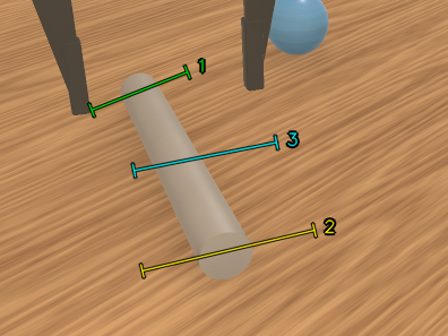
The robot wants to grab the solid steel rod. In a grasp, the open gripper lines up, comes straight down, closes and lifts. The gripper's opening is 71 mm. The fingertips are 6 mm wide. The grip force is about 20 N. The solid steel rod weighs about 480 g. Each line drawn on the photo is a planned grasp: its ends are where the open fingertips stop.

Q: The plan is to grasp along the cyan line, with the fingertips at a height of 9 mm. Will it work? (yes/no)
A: yes
